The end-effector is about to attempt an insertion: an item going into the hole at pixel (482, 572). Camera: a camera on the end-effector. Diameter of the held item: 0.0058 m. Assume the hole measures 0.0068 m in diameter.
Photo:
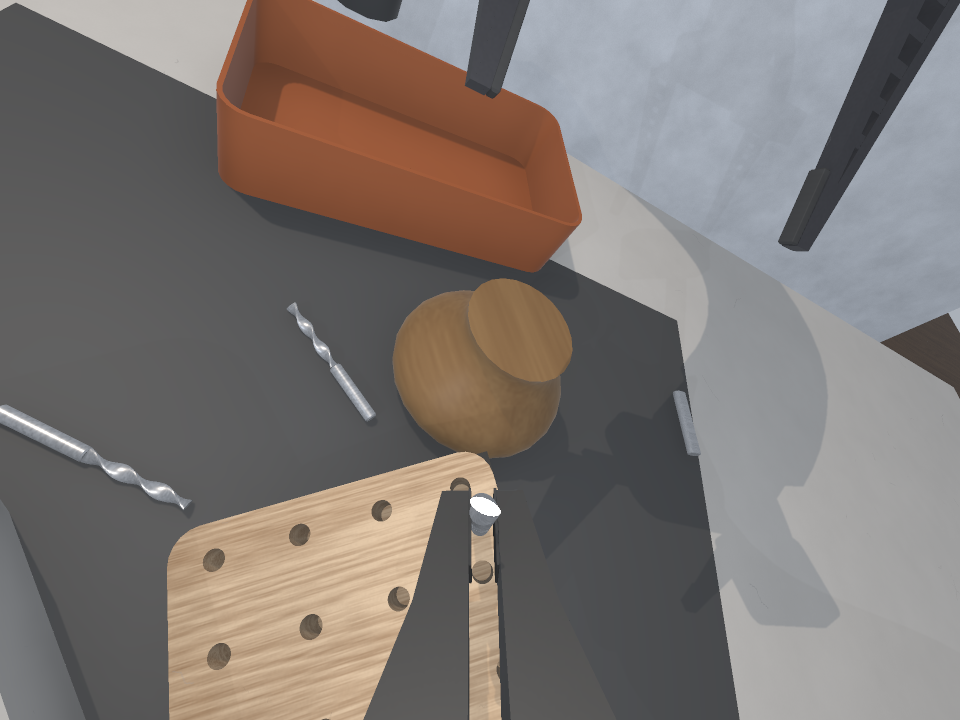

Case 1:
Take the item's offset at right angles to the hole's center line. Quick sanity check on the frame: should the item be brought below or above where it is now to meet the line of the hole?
Below
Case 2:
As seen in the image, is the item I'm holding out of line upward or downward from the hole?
upward
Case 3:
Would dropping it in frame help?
Yes
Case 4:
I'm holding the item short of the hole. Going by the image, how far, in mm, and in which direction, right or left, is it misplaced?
0.8 mm, left
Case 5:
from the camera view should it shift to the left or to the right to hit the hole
to the right
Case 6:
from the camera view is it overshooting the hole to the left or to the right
to the left
